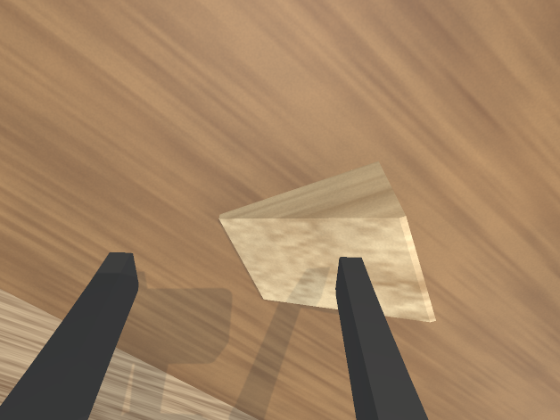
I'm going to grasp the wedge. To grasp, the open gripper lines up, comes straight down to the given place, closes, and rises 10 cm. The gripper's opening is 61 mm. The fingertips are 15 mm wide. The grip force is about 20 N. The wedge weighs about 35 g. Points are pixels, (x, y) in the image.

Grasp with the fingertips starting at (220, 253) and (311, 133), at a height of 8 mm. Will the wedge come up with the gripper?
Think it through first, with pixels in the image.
Way in: clear.
The fingers overlap it by 9 mm from their tips.
They meet a corner or a slope.
That's too steep for friction to hold.
Answer: No
